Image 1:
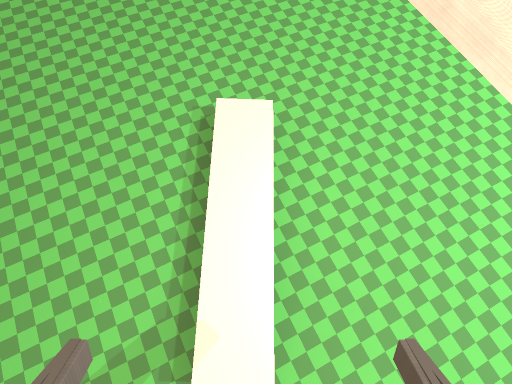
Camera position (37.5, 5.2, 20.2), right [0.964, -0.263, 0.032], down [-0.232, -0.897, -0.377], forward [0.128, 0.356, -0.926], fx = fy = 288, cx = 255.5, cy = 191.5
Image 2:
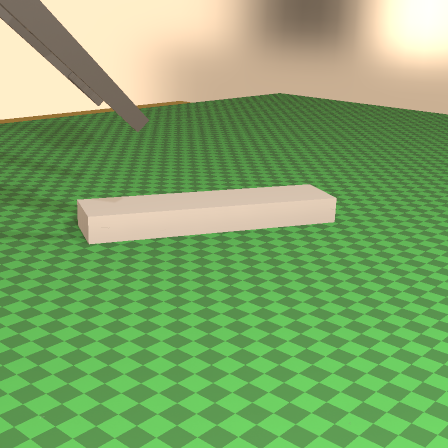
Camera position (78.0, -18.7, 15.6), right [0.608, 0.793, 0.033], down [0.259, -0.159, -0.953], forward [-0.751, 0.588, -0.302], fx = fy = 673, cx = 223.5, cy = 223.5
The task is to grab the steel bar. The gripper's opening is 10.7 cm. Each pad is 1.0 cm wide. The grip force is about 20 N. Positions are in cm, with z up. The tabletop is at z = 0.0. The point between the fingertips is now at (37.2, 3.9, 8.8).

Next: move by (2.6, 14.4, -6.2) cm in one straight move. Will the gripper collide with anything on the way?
No.

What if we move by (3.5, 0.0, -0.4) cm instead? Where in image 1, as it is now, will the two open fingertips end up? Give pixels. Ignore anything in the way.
(193, 319) and (472, 319)

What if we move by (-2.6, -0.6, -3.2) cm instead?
(67, 373) and (313, 372)

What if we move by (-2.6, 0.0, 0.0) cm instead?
(10, 372) and (327, 371)
